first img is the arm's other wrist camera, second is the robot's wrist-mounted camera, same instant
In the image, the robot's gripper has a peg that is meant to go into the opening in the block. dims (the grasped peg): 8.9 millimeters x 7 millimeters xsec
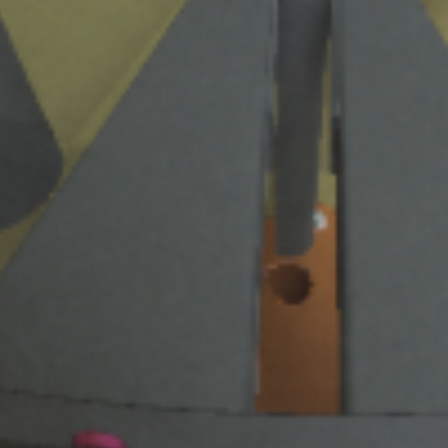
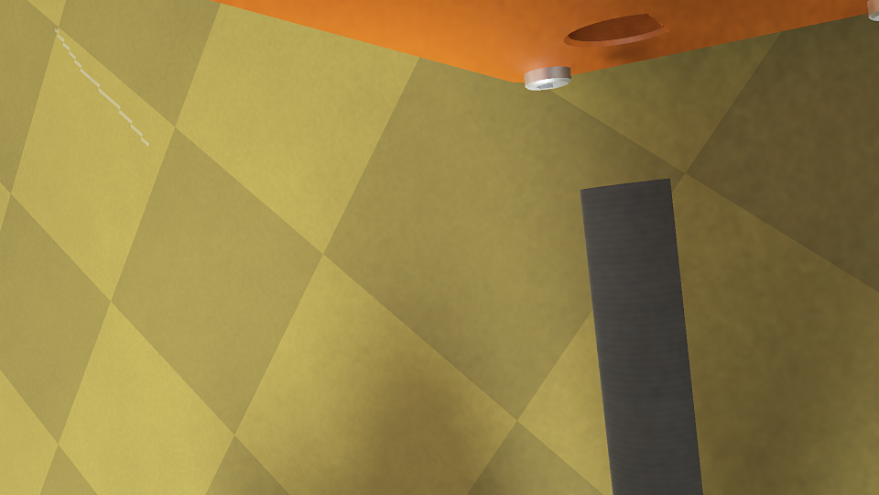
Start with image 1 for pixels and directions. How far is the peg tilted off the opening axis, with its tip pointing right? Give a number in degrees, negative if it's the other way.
0
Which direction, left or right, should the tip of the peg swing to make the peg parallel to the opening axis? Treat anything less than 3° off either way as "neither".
neither
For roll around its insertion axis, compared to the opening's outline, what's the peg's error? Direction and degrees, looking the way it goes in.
Clockwise 30°
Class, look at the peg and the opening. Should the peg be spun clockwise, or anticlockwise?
anticlockwise
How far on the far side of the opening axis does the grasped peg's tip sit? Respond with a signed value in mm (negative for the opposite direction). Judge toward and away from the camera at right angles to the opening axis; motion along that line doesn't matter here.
2.8
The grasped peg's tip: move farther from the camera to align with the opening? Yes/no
no
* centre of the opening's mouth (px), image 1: (287, 282)
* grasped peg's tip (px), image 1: (289, 237)
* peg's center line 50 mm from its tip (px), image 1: (295, 66)
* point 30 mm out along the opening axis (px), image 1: (291, 201)
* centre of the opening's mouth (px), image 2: (622, 31)
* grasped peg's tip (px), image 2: (629, 184)
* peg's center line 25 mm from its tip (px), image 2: (658, 454)
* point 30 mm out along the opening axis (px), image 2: (656, 375)
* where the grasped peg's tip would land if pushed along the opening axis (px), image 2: (615, 39)
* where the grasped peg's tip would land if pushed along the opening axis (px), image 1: (287, 270)
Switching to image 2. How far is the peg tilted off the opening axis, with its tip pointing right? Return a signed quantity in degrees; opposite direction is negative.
0
